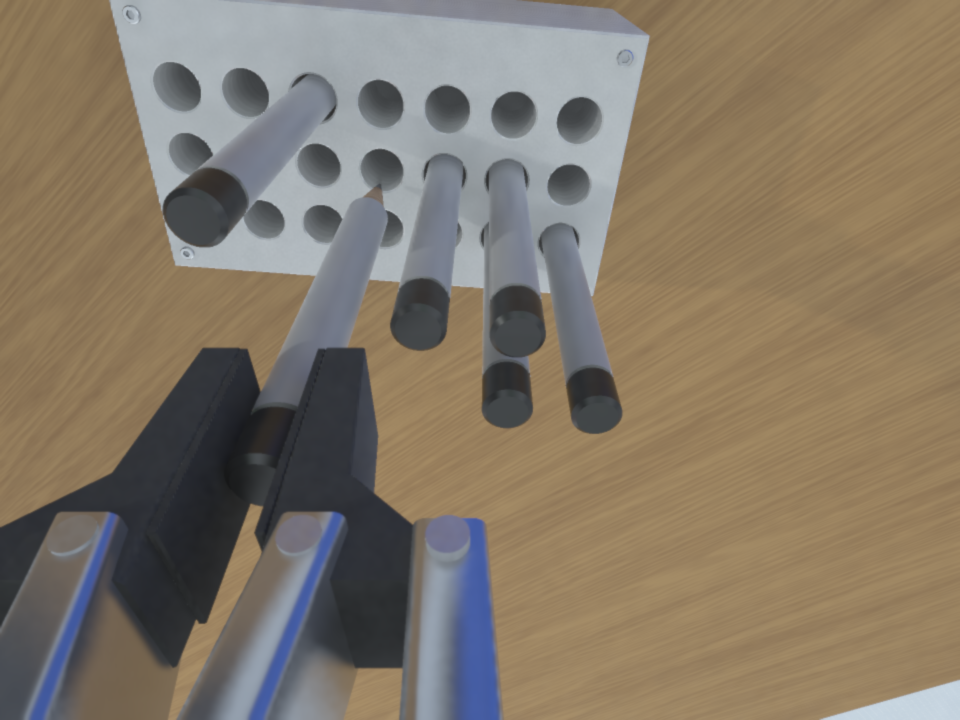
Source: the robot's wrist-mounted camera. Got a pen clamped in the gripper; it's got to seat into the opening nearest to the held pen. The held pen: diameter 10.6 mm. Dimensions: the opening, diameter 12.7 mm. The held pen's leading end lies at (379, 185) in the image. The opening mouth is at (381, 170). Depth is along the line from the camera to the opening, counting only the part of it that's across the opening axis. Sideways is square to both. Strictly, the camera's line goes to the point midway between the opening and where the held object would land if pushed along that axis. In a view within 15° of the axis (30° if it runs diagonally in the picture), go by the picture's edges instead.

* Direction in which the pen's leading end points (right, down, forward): [0.01, -0.59, 0.81]
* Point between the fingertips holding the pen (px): (295, 395)
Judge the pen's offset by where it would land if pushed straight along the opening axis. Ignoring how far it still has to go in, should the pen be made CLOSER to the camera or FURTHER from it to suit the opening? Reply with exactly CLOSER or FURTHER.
CLOSER
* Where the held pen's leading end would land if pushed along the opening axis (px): (382, 178)
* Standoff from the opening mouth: 5.5 mm
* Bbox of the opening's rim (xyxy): [360, 149, 403, 191]
